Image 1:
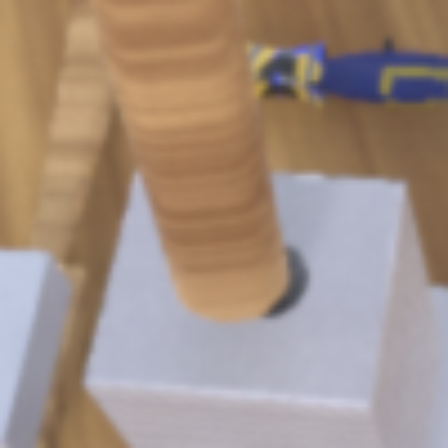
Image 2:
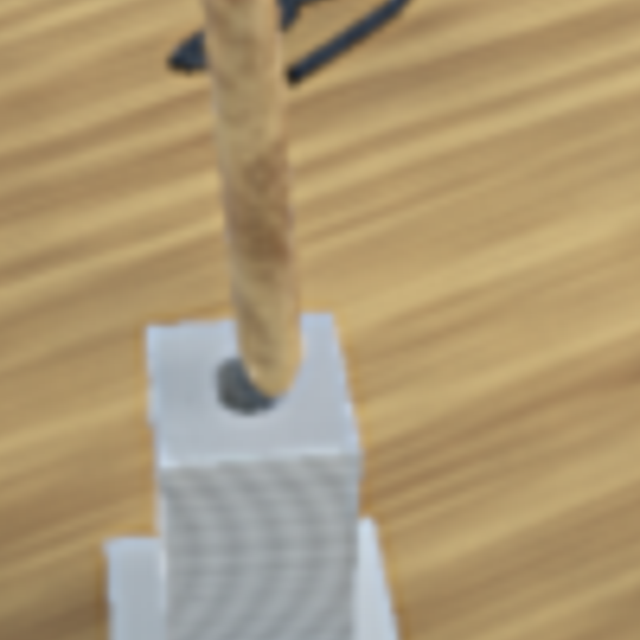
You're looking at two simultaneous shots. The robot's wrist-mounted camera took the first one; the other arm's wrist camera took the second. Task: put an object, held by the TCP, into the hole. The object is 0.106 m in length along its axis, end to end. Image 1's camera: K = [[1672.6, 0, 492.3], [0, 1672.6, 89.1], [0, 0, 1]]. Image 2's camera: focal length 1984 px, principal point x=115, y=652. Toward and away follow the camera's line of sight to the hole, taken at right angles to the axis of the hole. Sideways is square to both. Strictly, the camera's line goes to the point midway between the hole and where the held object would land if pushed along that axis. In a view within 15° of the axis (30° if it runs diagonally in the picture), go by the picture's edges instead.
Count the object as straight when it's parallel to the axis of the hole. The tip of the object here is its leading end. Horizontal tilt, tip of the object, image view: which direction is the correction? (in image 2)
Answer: Left
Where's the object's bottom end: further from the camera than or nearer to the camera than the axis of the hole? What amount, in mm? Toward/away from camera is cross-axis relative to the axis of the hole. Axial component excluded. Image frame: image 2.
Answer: 0.1 mm nearer
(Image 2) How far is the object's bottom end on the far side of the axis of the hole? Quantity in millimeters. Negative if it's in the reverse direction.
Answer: -0.1
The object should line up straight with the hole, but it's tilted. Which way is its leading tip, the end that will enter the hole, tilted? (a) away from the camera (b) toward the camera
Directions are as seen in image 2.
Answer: b
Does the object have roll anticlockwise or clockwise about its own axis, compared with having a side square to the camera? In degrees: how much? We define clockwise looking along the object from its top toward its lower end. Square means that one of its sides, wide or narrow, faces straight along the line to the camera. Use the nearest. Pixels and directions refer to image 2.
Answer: Hard to tell from this view: somewhere between 7 deg anticlockwise and 36 deg anticlockwise. A closer look or another angle would help.
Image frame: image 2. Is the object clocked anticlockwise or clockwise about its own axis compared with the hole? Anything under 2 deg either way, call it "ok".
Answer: anticlockwise
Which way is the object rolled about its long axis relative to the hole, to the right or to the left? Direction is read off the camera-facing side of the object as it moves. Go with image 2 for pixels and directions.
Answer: right
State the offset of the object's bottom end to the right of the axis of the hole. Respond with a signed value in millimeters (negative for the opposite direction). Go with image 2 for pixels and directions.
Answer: 2.5
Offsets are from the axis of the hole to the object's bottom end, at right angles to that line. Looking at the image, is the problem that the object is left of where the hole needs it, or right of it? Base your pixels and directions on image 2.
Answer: It's right of it.
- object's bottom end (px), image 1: x=237, y=302
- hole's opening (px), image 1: x=247, y=277
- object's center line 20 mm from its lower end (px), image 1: x=207, y=180
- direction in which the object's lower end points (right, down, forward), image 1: [-0.02, 0.56, 0.83]
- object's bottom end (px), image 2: x=272, y=381
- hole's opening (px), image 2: x=249, y=384
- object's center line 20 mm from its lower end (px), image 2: x=257, y=215
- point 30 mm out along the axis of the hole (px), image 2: x=244, y=136
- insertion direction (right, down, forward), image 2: [0.06, 0.70, 0.71]
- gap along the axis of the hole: 0.4 mm
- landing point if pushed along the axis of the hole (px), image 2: x=272, y=384
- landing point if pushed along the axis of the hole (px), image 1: x=238, y=304
